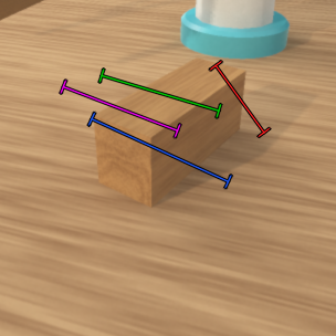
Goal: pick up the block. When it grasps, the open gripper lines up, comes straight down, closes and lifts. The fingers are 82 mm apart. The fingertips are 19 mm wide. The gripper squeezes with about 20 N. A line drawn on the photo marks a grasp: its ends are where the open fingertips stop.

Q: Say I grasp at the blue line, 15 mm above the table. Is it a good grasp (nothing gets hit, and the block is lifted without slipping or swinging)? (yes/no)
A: yes
